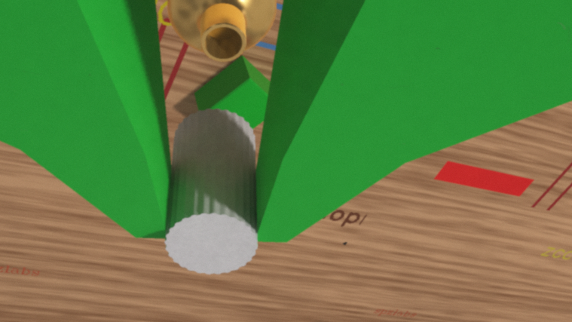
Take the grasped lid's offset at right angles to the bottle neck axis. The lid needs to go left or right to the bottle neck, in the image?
Right
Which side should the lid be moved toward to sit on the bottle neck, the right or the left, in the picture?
right
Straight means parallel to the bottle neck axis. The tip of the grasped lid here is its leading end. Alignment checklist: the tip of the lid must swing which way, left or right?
left
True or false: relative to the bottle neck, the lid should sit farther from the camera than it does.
True
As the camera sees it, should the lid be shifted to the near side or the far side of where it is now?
the far side
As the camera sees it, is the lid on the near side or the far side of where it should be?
the near side
